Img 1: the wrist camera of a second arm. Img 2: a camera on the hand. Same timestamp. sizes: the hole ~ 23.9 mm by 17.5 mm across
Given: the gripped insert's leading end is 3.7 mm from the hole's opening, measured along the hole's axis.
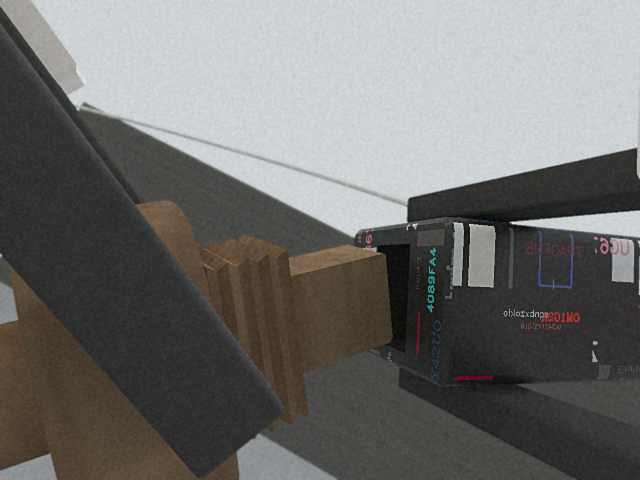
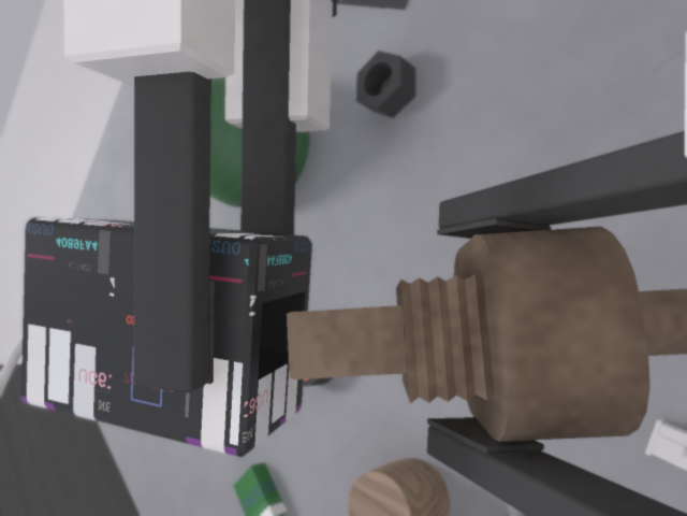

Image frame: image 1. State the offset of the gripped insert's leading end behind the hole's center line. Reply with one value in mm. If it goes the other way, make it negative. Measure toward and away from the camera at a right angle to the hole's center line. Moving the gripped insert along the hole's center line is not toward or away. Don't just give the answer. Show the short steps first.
Image 1: tip at (371,290), hole at (389,294)
Image 2: tip at (295,343), hole at (283,332)
Let g be the gap along the axis, d the offset away from image 1's camera, and s the offset downward in image 1
s ≈ -0.8 mm
In image 1 it looks 4.3 mm out along the axis: 0.89 g + 0.45 d = 4.3
In image 2 it looks 2.2 mm across the axis (down is positive): 0.95 d - 0.3 s = 2.2
Solving: g = 3.8 mm, d = 2.1 mm
Final answer: 2.1
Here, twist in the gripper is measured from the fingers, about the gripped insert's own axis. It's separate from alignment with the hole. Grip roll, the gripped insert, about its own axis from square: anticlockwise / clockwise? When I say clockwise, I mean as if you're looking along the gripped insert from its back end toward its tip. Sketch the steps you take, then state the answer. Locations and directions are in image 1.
Across its tip, its midline runs from (368,250) to (375,329)
Square in the fingers, that would run from (367,250) to (376,330)
So it's rolled about 2° clockwise
Final answer: Clockwise
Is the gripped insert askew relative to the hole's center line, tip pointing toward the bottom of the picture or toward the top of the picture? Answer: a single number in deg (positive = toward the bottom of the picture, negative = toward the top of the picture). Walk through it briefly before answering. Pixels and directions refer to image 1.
Tip at (371,290)
50 mm back along its center line: (154,352)
If it were straight, that would be at (148,280)
The difference has a component of 69.8 px toward the bottom of the picture
At about 5.13 px/mm, that's 69.8 / 5.13 = 13.6 mm
Its back end leans asin(13.6 / 50) = 16° that way, so its tip points toward the top of the picture
Final answer: -16
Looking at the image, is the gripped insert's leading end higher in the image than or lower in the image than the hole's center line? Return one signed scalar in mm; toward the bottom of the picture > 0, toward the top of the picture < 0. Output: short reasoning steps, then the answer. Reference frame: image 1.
Tip at (371,290), hole at (389,294)
Gap along the axis ≈ 3.7 mm
Pushed straight in, it lands at (385,291)
Its miss has a component of 3.5 px toward the top of the picture
Scale that way ≈ 4.21 px/mm
Offset = 3.5 / 4.21 = 0.8 mm
Final answer: -0.8
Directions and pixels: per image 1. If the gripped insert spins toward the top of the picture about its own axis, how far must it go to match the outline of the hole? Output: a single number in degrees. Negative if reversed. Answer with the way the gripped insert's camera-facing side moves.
10
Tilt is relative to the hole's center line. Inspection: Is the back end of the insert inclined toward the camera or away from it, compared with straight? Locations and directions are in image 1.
The back end is inclined 8° toward the camera.
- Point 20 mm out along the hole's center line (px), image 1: (308,291)
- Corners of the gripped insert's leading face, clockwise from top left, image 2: (286,314), (301,314), (303,368), (289,377)
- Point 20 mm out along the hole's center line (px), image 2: (361,344)
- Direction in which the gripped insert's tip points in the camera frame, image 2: [-1.00, 0.07, 0.07]
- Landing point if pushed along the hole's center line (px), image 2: (281,341)
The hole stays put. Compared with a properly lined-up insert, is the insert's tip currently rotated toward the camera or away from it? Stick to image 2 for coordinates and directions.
The tip is rotated 13° toward the camera.
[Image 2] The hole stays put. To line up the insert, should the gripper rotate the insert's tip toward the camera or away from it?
Rotate the tip 13° away from the camera.
